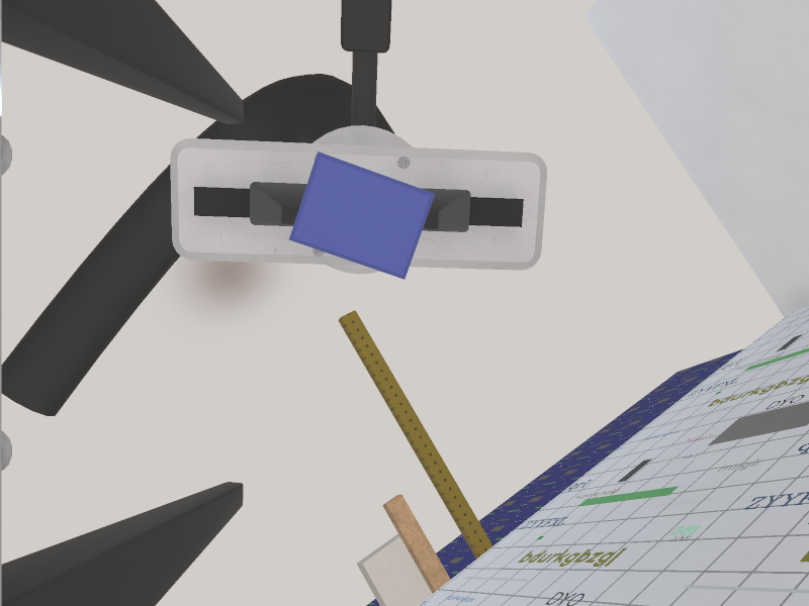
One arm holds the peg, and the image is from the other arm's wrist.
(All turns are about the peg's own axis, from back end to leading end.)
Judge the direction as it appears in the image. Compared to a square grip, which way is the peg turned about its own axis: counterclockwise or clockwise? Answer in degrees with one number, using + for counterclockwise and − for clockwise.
-17

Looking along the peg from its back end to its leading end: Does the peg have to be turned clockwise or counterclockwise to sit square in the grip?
Clockwise

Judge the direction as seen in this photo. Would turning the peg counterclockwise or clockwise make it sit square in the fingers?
Counterclockwise

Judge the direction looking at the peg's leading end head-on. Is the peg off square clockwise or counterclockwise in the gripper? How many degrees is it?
Clockwise, 17°
